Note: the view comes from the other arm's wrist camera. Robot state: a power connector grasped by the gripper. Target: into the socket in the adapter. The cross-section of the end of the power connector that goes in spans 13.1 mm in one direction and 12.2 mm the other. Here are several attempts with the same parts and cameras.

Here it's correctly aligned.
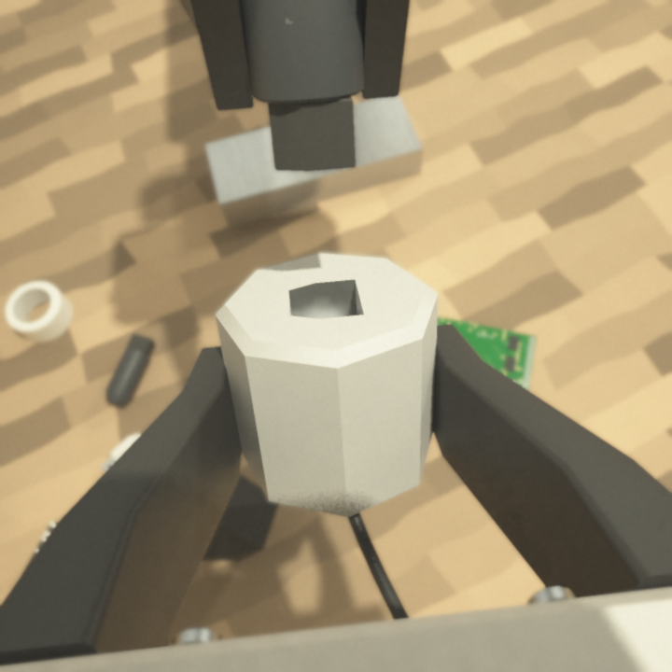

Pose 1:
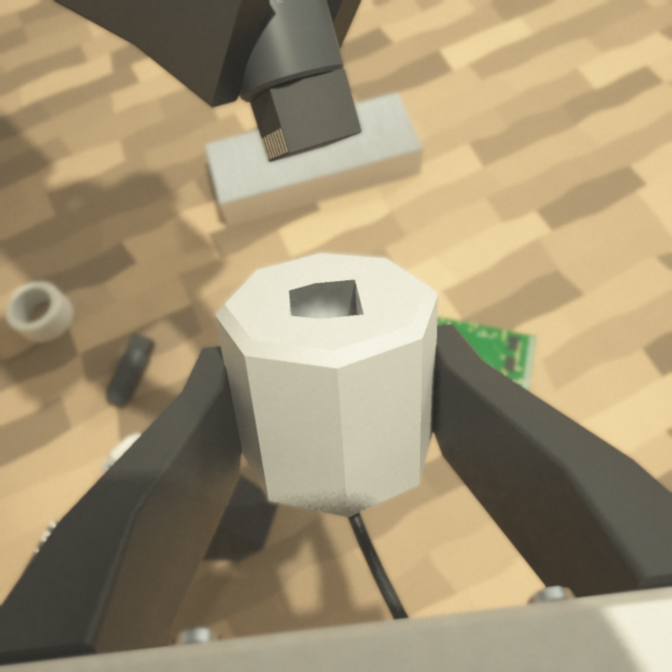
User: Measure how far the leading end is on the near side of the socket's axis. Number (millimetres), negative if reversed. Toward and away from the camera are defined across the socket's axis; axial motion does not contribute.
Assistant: -3.0
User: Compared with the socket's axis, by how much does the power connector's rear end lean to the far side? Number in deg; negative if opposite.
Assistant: 17
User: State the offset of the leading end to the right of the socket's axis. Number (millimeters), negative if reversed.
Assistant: -0.1
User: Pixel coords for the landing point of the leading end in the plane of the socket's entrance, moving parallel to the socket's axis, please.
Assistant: (323, 291)
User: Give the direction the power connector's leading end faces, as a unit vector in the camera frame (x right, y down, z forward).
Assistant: [0.29, 0.92, 0.26]
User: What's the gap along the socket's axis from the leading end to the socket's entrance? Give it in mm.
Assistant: 26.2 mm
